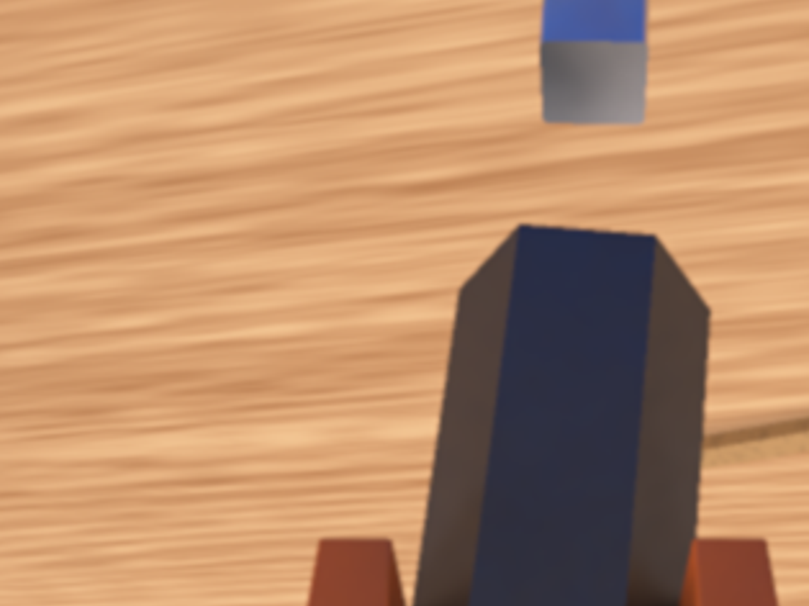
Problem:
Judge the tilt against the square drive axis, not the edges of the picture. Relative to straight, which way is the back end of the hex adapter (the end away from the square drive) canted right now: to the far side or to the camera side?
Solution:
Far side

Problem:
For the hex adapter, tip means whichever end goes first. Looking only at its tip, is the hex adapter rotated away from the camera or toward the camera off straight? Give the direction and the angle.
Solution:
Toward the camera, 2°

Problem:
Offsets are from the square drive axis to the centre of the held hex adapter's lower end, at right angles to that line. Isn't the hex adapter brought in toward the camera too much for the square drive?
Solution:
No

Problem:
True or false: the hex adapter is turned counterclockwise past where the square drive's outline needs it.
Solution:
False

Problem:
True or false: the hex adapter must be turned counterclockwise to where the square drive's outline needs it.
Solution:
True

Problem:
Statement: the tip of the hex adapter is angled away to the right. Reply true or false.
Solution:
true

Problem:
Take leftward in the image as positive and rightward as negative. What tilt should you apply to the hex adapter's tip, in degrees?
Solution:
3°
